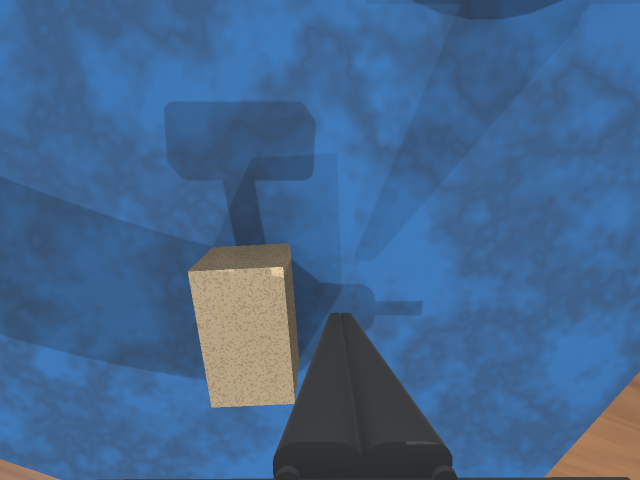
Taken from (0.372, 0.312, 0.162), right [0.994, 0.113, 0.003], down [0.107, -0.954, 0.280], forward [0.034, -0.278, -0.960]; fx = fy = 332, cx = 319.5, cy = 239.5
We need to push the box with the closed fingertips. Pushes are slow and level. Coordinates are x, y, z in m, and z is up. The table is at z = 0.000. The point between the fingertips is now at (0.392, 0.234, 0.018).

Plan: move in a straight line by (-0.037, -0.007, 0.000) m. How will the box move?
It slides along with almost no turn.

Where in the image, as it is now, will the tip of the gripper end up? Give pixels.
(262, 321)

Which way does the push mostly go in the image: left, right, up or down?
left
